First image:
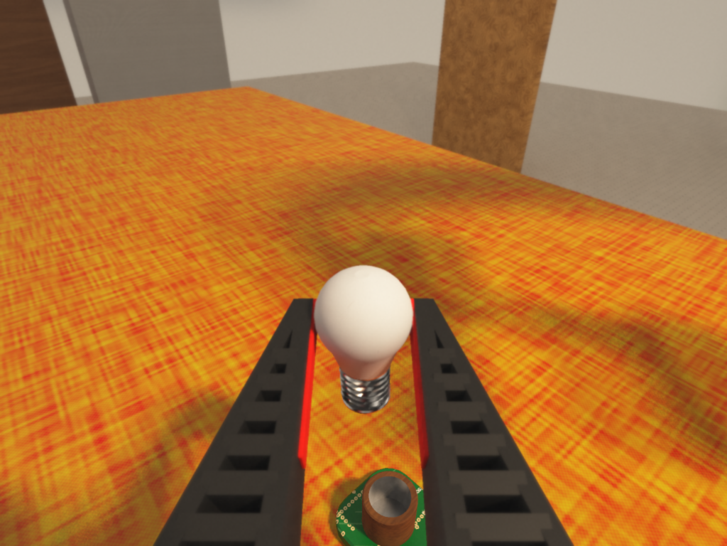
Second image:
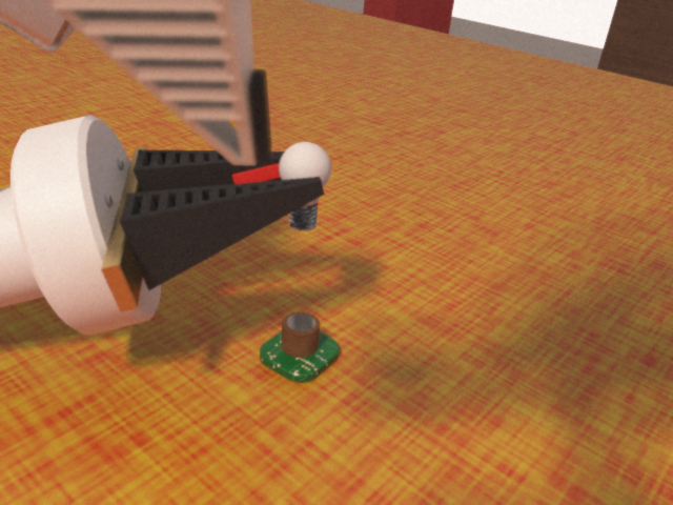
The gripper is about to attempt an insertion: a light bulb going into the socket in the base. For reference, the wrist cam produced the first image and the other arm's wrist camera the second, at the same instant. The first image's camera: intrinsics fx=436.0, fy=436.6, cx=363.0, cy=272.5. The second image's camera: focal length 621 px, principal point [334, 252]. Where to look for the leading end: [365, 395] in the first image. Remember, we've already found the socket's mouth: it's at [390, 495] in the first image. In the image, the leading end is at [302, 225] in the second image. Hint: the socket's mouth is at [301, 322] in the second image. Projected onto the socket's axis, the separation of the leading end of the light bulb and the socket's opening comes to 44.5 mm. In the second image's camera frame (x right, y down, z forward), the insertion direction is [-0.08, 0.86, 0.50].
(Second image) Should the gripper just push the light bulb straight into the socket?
Not yet. Move the light bulb 2 mm right and 8 mm closer to the camera. Then guide it straight in.
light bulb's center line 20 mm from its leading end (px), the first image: [364, 332]
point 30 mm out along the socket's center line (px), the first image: [394, 431]
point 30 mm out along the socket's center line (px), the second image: [305, 264]
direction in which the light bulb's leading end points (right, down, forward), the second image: [-0.06, 0.88, 0.48]
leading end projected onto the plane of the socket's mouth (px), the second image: [297, 312]
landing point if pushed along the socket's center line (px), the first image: [363, 498]

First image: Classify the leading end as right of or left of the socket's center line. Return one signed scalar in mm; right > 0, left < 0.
-8

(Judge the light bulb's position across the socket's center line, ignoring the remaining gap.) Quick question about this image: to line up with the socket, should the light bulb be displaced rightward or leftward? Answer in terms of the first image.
It should be displaced rightward.

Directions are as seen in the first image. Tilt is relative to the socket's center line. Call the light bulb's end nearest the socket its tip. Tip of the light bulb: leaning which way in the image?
Right

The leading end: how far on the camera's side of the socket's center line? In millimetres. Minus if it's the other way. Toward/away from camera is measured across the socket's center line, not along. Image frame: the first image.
1
